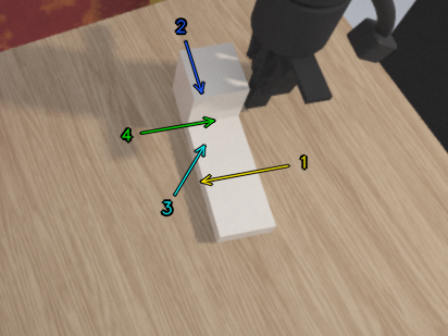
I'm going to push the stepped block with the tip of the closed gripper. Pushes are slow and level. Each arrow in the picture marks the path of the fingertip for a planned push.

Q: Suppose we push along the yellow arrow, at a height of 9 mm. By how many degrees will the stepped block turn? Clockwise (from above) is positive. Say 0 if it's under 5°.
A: 38
